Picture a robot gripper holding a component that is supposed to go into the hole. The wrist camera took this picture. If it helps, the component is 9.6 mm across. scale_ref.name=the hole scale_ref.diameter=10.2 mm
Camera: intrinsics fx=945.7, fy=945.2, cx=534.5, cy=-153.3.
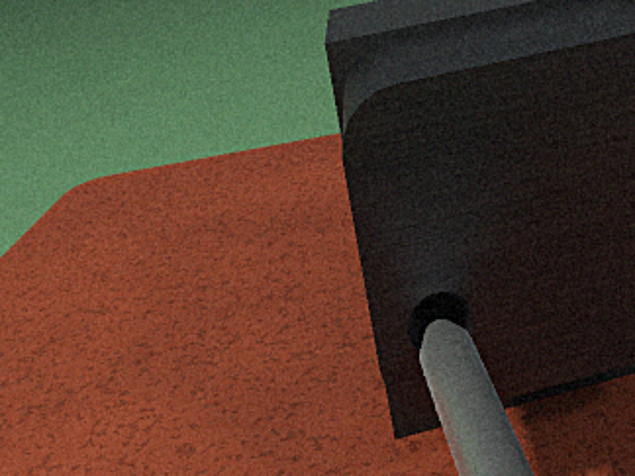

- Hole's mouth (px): (441, 324)
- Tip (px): (439, 335)
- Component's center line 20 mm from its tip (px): (465, 399)
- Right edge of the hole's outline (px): (468, 317)
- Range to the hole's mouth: 19.3 cm
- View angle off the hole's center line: 29°
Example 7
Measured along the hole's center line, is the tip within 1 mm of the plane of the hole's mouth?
Yes
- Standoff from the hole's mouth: 0.5 mm
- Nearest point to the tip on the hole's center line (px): (441, 326)
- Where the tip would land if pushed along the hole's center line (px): (439, 333)
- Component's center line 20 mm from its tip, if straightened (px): (450, 402)
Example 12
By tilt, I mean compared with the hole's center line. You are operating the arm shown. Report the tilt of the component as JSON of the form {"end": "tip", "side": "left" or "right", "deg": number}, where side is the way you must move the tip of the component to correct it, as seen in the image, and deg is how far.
{"end": "tip", "side": "right", "deg": 7}
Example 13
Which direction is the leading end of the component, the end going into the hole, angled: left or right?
left
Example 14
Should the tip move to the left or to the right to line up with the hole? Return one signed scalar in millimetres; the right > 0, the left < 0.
+0.5
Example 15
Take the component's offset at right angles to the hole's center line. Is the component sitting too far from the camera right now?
Yes
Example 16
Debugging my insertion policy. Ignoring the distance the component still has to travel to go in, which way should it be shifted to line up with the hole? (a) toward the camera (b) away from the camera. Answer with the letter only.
a
